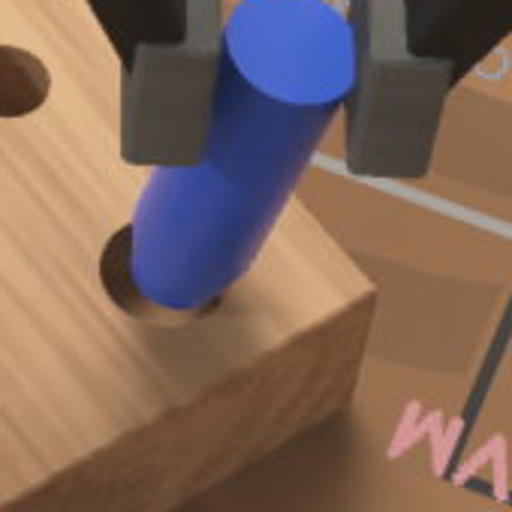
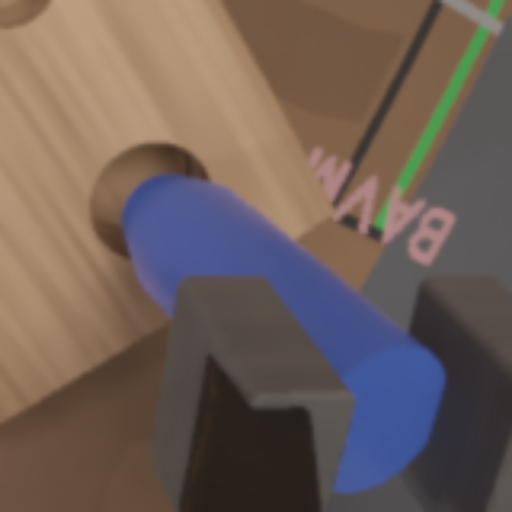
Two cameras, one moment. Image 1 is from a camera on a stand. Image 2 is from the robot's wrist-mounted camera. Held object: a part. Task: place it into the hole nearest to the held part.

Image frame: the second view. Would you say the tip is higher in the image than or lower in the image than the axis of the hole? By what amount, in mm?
lower, 1.1 mm

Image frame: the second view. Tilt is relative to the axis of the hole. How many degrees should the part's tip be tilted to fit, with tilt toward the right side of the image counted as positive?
11°

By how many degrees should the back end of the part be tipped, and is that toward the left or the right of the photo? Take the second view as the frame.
11°, toward the left.

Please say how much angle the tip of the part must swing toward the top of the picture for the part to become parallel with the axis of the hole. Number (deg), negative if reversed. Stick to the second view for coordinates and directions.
-1
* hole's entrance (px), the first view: [165, 270]
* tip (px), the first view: [173, 272]
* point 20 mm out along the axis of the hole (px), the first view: [179, 185]
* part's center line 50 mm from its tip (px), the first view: [283, 64]
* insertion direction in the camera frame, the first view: [-0.09, 0.58, 0.81]
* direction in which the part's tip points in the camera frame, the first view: [-0.27, 0.55, 0.79]
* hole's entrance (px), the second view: [151, 202]
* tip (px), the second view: [160, 213]
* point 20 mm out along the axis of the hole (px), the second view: [191, 262]
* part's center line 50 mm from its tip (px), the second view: [358, 401]
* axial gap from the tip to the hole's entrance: 1.3 mm
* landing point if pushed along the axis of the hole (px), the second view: [158, 210]
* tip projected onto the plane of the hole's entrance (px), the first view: [173, 277]

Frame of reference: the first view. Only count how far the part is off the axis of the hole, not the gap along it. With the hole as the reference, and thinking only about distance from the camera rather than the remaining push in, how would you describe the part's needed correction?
Further from the camera

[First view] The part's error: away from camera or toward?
Toward the camera.
